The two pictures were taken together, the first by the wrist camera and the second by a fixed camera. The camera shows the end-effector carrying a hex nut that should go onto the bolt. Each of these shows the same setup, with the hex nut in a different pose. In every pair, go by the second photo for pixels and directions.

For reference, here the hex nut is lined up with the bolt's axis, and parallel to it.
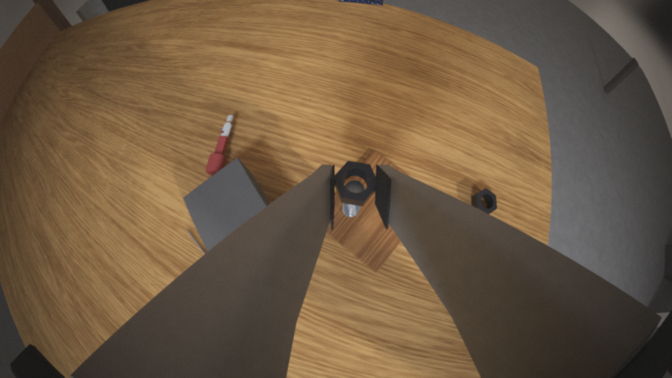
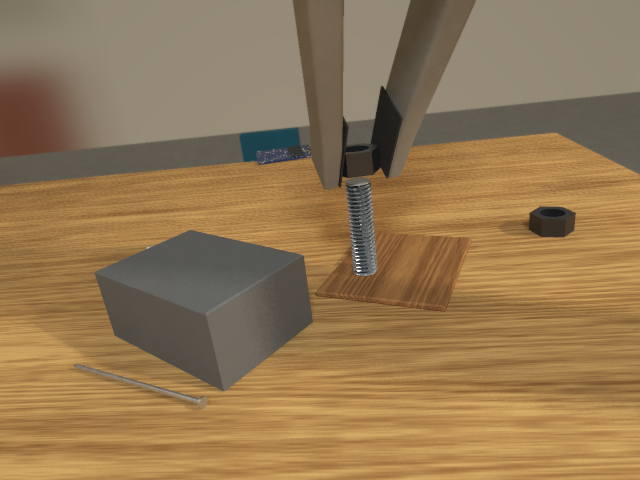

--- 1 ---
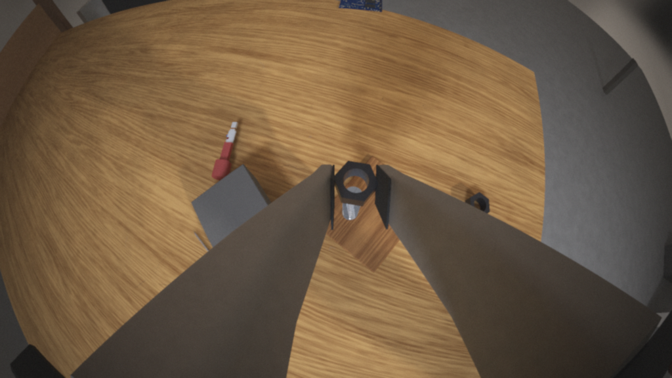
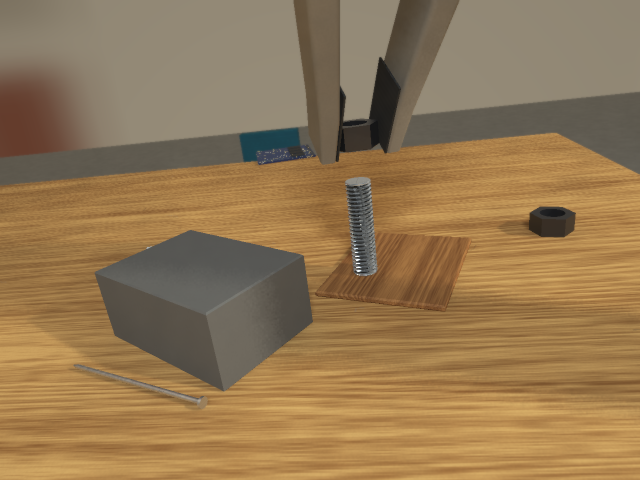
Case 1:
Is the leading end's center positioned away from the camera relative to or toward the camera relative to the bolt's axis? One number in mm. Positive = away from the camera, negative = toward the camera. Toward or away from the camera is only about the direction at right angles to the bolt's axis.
0.1
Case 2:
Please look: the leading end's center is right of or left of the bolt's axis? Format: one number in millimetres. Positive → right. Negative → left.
0.0
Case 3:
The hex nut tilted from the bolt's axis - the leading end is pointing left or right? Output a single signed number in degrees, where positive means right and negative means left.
0

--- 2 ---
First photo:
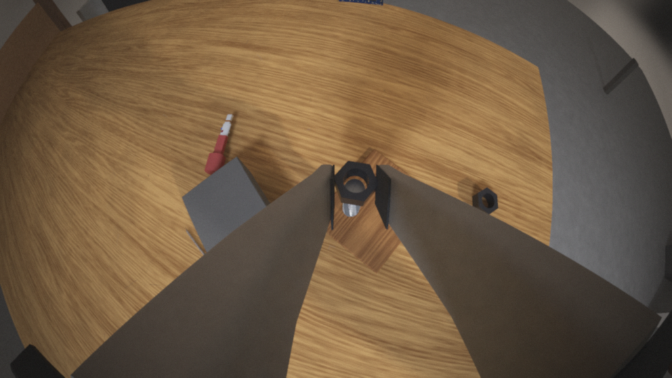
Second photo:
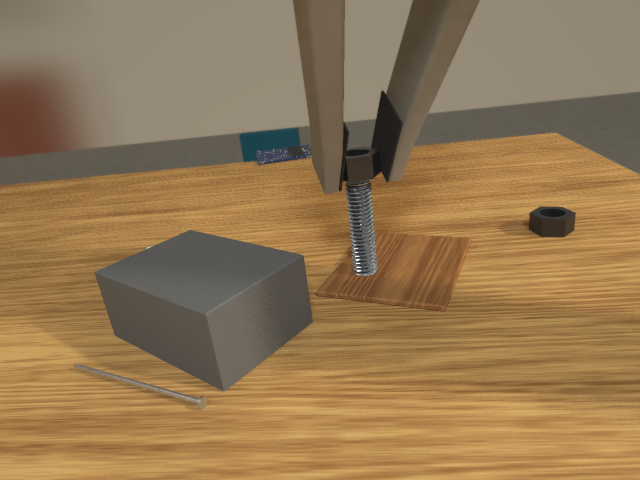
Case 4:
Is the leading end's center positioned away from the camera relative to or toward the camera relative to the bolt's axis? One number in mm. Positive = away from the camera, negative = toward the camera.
-0.1
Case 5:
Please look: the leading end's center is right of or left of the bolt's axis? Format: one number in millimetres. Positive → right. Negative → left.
0.0
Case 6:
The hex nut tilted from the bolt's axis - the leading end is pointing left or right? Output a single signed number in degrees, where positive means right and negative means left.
0

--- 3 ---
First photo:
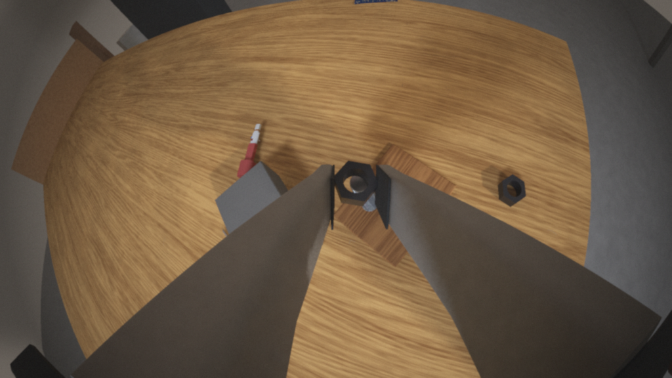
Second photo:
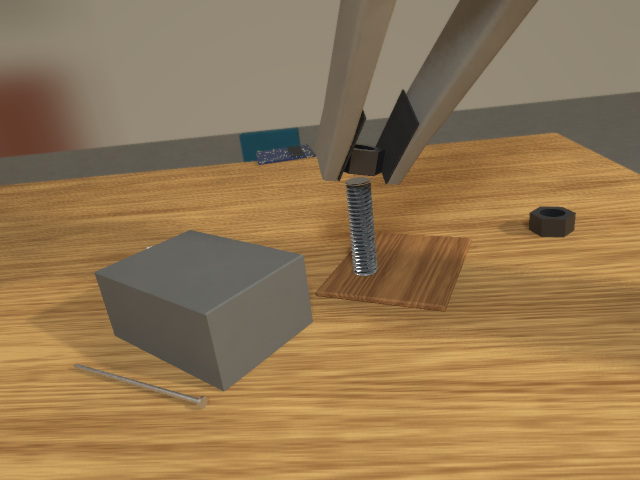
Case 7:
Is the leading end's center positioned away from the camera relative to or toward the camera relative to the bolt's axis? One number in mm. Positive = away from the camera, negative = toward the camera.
-5.3
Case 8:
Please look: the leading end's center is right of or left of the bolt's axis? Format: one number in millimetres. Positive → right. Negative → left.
0.2
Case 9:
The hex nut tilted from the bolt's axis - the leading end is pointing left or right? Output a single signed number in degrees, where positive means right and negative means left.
-13

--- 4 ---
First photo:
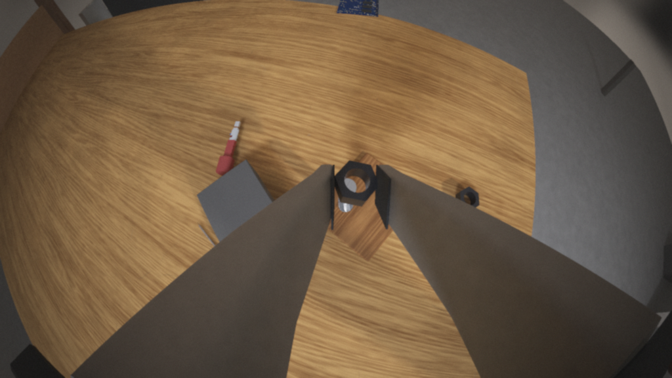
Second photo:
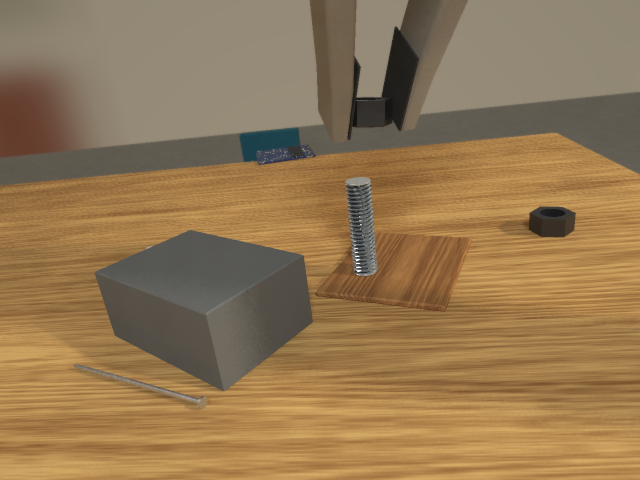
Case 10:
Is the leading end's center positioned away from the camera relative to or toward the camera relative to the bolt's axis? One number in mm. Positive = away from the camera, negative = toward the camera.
-7.9
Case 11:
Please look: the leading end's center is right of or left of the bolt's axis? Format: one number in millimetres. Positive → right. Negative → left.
5.5
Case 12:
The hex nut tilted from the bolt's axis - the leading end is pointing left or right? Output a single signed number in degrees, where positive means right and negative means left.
-6

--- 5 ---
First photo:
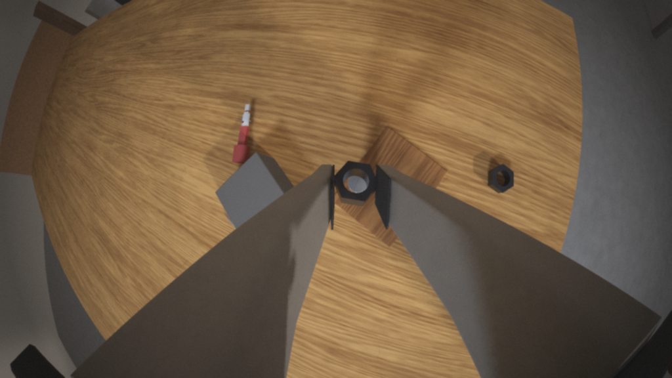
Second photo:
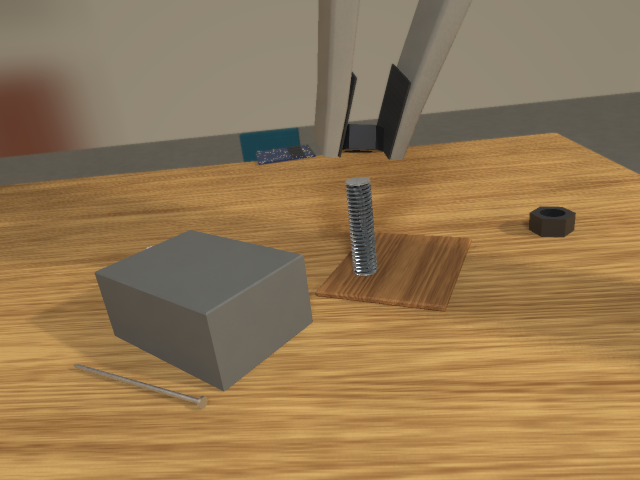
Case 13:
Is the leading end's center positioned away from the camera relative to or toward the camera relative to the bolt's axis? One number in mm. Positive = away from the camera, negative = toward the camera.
-3.3
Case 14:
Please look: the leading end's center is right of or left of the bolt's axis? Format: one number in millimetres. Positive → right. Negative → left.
1.4
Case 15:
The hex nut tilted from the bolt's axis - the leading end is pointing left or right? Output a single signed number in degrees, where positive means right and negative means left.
-7
